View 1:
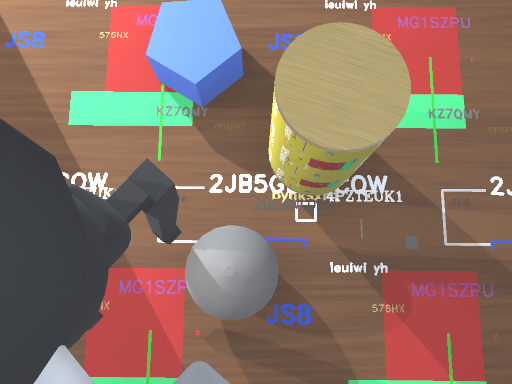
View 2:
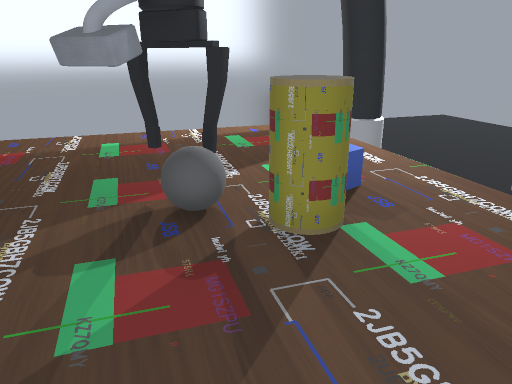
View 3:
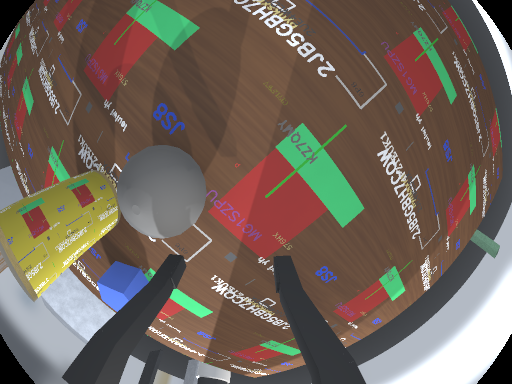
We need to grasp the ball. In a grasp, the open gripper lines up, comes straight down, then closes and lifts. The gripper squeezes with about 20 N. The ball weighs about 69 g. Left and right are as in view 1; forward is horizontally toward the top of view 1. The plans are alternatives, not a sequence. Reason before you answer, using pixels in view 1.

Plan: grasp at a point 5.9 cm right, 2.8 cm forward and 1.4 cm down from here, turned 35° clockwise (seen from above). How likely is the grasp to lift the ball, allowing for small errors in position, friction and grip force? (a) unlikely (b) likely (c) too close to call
Open fingertips: (185, 241) and (271, 221)
Their height above the table: 3.0 cm
Way in: clear.
The fingers overlap it by 2.1 cm from their tips.
They meet a corner or a slope.
That's too steep for friction to hold.
Answer: a

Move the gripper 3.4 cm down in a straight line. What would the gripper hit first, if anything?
Path of the gripper's tip: (131, 274) to (145, 274)
Height above the table: 4.4 cm to 1.0 cm
Nothing is in the way.
Answer: Nothing

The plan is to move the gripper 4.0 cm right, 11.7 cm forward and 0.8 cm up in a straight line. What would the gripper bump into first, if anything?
Path of the gripper's tip: (131, 274) to (198, 90)
Height above the table: 4.4 cm to 5.1 cm
Nothing is in the way.
Answer: Nothing
